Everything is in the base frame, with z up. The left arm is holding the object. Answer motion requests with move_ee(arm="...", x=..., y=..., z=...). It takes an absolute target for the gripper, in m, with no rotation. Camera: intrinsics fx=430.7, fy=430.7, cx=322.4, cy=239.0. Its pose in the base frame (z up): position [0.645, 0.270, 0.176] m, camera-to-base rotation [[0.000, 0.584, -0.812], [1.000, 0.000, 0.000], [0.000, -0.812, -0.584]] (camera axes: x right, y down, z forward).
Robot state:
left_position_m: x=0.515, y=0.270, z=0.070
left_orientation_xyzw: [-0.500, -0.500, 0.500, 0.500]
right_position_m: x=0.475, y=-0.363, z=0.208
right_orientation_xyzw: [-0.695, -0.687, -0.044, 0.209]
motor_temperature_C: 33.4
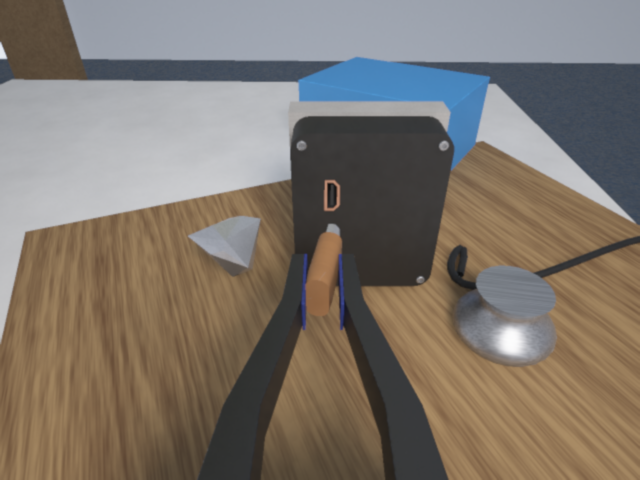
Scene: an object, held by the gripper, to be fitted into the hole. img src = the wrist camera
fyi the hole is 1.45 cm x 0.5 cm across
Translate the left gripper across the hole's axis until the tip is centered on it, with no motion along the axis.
move_ee(arm="left", x=0.515, y=0.270, z=0.070)
